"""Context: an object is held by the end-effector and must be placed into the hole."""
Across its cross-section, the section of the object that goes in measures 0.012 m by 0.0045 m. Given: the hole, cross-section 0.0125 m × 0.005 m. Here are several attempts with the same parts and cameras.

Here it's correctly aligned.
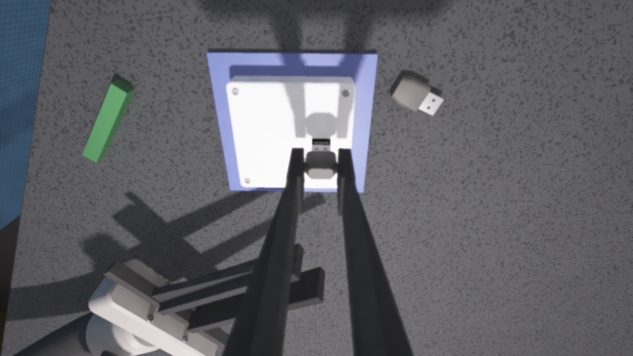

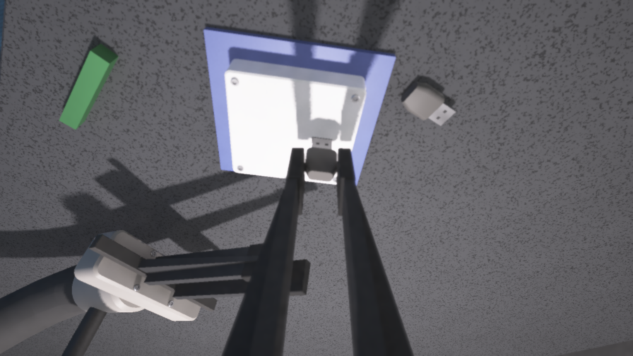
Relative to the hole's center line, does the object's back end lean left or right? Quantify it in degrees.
0°
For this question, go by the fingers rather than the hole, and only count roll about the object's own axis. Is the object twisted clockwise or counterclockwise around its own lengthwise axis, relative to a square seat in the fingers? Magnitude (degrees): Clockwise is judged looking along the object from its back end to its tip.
clockwise, 7°
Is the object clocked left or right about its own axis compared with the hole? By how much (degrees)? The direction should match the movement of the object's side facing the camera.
0°
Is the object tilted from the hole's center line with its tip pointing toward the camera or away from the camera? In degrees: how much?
0°
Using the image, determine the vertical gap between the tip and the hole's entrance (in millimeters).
0 mm

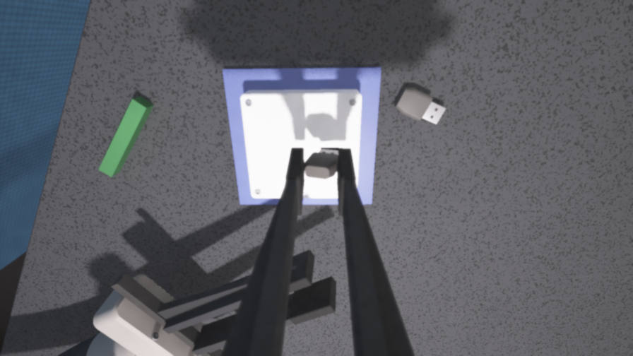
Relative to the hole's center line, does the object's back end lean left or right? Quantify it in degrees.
left, 14°
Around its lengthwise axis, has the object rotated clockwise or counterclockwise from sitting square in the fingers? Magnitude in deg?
0°
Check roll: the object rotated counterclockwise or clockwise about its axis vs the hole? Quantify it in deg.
clockwise, 1°
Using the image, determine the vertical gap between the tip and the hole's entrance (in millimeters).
13 mm

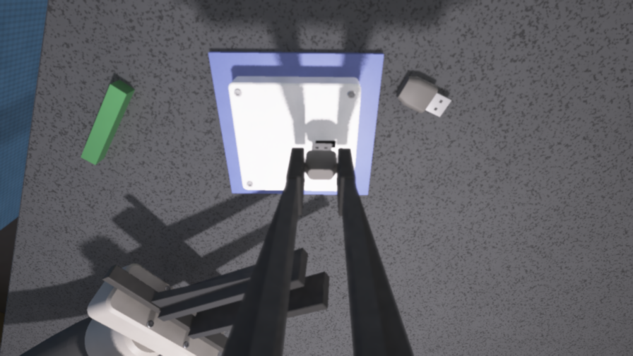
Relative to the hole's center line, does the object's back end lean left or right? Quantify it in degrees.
left, 1°
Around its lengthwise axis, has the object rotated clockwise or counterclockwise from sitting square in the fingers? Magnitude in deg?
0°
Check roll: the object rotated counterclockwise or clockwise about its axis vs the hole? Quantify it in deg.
0°
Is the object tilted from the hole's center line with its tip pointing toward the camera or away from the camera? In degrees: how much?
toward, 3°
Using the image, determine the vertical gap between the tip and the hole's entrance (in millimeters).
3 mm
